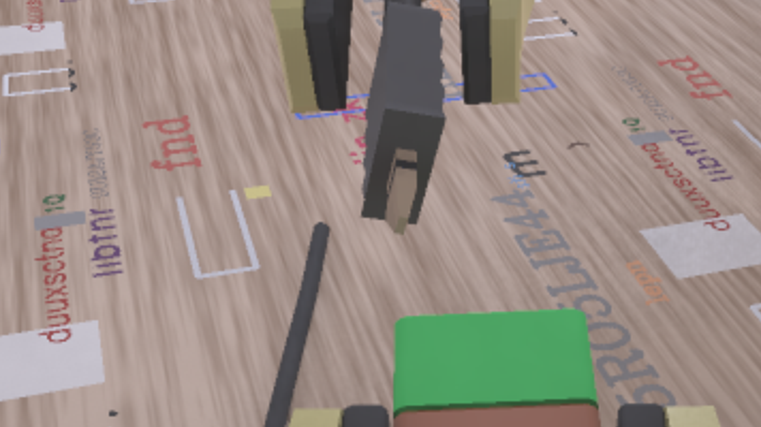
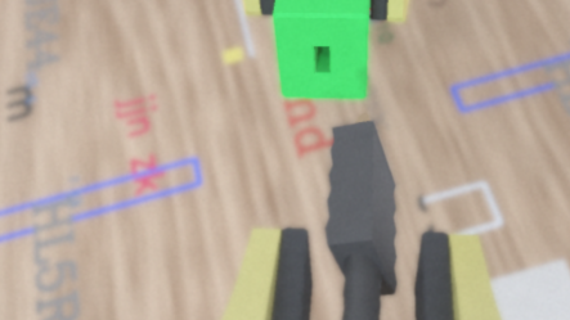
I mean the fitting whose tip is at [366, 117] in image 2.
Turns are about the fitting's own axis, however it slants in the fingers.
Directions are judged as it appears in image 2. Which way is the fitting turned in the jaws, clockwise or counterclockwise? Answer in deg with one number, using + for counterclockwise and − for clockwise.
14.9

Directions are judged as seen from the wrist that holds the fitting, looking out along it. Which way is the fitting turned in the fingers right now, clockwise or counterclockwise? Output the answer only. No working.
Counterclockwise

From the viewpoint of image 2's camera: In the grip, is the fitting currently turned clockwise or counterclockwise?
Counterclockwise
